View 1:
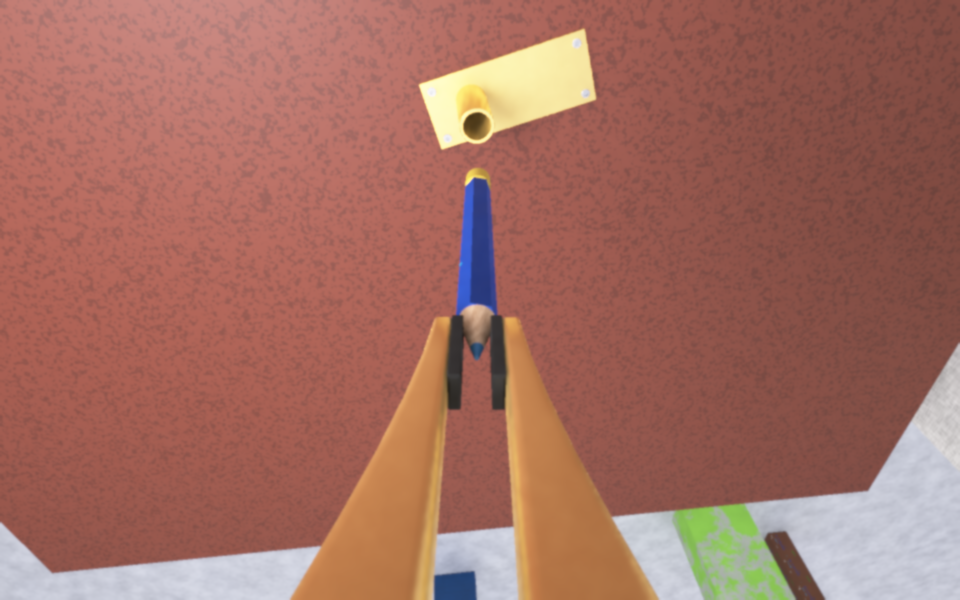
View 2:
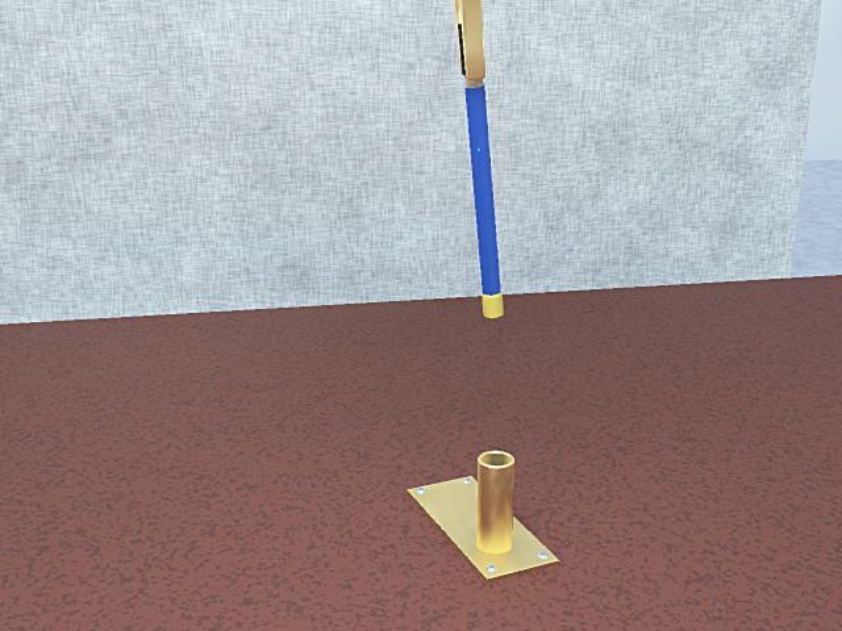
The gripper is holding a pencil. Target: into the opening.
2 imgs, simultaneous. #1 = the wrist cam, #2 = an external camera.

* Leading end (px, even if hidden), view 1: x=477, y=179
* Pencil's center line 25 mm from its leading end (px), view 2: x=489, y=262
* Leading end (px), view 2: x=493, y=315
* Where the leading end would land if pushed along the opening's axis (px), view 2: x=490, y=463
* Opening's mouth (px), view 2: x=496, y=458
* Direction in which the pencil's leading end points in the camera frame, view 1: [0.00, -0.49, 0.87]
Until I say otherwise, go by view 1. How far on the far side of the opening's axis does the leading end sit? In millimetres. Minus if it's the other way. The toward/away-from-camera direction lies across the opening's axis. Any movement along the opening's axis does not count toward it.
-4.4
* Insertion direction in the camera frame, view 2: [0.00, 0.95, 0.32]
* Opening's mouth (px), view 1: x=477, y=126
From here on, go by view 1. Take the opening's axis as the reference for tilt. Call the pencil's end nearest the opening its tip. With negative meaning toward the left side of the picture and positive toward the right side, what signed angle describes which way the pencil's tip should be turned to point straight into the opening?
-3°
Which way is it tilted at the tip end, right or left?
right
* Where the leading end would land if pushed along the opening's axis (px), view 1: x=467, y=119
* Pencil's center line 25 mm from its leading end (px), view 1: x=477, y=201
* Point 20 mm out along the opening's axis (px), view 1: x=480, y=140
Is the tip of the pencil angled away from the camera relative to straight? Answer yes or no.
yes
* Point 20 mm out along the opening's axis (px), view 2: x=497, y=419
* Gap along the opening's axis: 72.1 mm
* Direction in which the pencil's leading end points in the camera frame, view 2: [0.10, 0.91, 0.40]
